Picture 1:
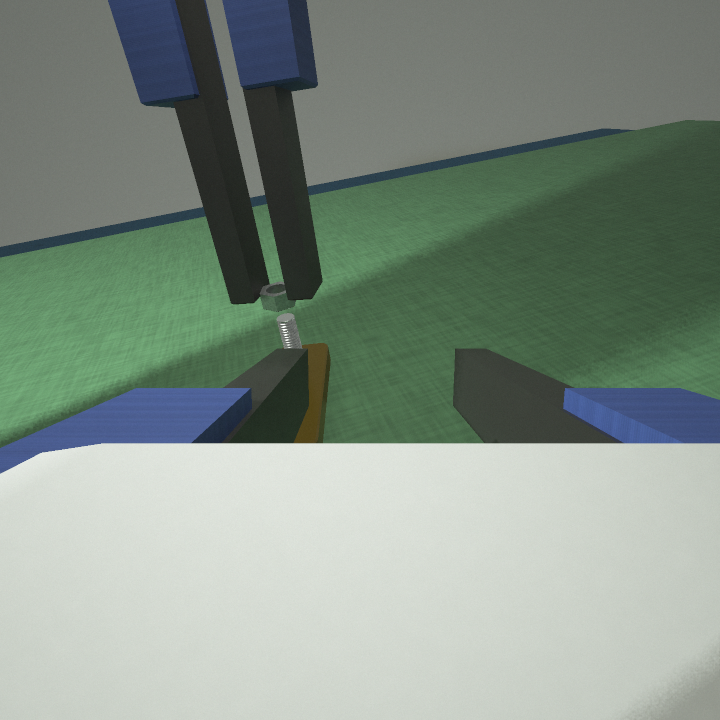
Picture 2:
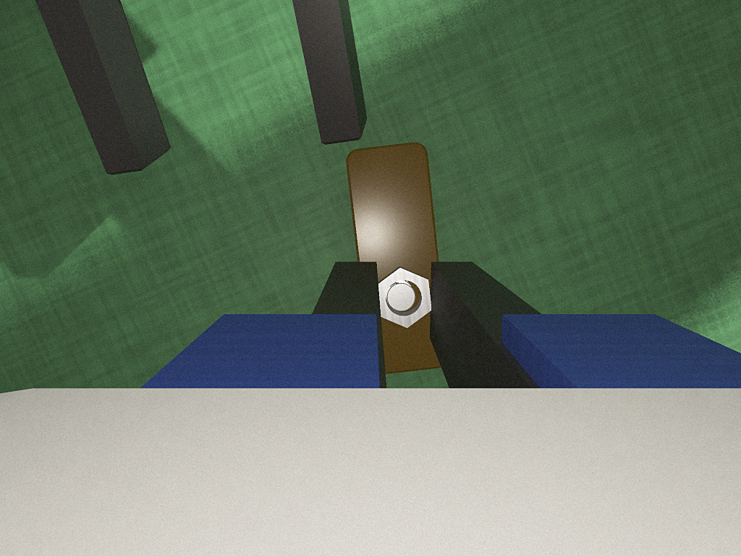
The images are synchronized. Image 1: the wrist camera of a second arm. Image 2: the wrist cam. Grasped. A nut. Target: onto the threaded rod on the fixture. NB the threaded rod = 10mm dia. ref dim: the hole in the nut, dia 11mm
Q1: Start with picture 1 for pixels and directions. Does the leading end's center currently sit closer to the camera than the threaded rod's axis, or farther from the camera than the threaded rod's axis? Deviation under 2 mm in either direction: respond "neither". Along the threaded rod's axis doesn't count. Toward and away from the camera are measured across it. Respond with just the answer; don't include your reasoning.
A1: neither
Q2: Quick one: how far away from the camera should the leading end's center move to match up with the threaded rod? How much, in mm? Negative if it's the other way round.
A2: +1.6
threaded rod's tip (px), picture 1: [285, 317]
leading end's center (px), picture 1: [280, 304]
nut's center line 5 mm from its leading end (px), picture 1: [278, 295]
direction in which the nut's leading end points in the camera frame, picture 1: [0.10, 0.82, 0.56]
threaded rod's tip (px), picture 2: [401, 297]
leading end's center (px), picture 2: [402, 294]
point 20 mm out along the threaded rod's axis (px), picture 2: [404, 305]
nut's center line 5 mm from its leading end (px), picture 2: [403, 296]
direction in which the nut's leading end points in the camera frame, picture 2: [0.03, -0.08, 1.00]
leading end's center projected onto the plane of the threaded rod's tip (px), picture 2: [401, 292]
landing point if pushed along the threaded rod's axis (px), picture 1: [284, 318]
